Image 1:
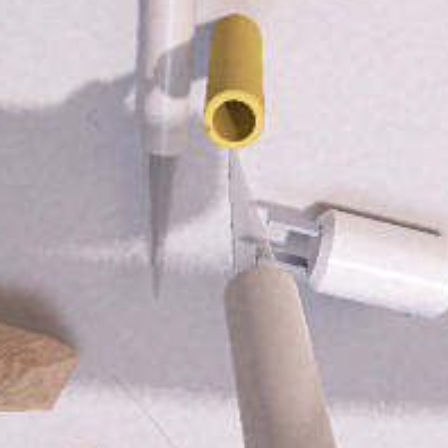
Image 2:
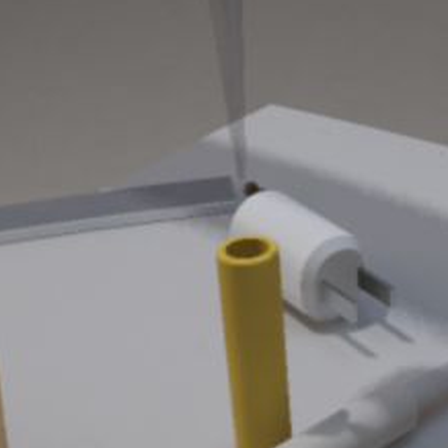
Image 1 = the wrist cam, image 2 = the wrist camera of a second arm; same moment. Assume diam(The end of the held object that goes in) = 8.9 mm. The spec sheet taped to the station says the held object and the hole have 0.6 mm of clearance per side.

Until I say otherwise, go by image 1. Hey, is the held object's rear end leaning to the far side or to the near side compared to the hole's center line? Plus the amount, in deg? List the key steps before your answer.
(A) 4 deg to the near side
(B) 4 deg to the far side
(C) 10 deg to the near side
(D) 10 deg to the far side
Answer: Tip at [232, 152]
50 mm back along its center line: [259, 290]
If it were straight, that would be at [228, 274]
The difference has a component of 15.7 px to the far side
At about 4.93 px/mm, that's 15.7 / 4.93 = 3.2 mm
Its rear end leans asin(3.2 / 50) = 4° that way, so its tip points to the near side
Final answer: B

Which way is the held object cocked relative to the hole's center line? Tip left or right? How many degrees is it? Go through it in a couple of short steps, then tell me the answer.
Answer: Tip at [232, 152]
50 mm back along its center line: [259, 290]
If it were straight, that would be at [228, 274]
The difference has a component of 31.5 px right
At about 5.76 px/mm, that's 31.5 / 5.76 = 5.5 mm
Its rear end leans asin(5.5 / 50) = 6° that way, so its tip points left
Final answer: Left, 6 deg

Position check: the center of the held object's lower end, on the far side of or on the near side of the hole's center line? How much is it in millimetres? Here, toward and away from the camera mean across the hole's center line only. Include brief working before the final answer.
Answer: Image 1: tip at [232, 152], hole at [234, 121]
Image 2: tip at [241, 178], hole at [247, 248]
Let g be the gap along the axis, d the offset away from image 1's camera, and s the offset to the right in image 1
s ≈ -0.3 mm
In image 1 it looks 6.3 mm out along the axis: 0.38 g + 0.93 d = 6.3
In image 2 it looks 15.1 mm out along the axis: 0.89 g + 0.31 d + 0.34 s = 15.1
Solving: g = 17.2 mm, d = -0.2 mm
Final answer: Near side, 0.2 mm
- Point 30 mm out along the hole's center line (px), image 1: [232, 179]
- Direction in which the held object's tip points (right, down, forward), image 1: [-0.12, -0.69, 0.71]
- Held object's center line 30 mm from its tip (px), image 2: [228, 41]
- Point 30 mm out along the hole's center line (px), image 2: [237, 122]
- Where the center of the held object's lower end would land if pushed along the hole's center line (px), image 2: [247, 249]
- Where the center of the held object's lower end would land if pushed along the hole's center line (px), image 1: [233, 120]
